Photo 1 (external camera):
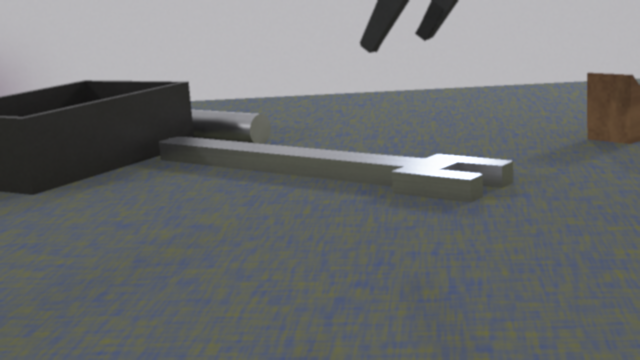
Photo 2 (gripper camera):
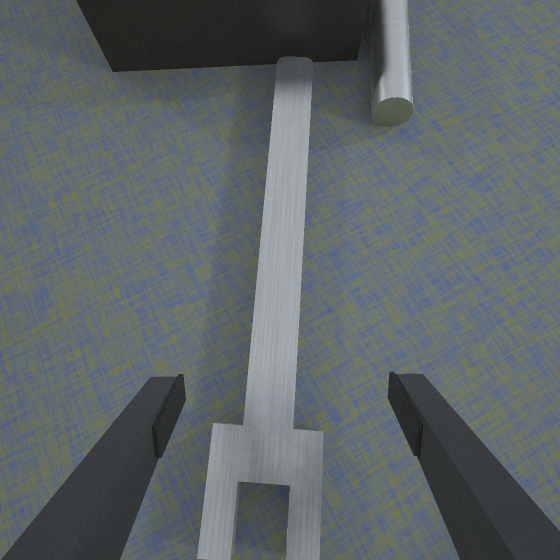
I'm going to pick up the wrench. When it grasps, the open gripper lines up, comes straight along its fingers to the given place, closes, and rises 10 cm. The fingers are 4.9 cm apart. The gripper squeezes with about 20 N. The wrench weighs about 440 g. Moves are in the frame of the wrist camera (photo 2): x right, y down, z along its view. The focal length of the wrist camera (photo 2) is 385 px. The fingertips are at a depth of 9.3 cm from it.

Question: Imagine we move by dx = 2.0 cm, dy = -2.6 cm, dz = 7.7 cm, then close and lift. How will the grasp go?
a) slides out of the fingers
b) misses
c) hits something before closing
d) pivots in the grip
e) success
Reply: c
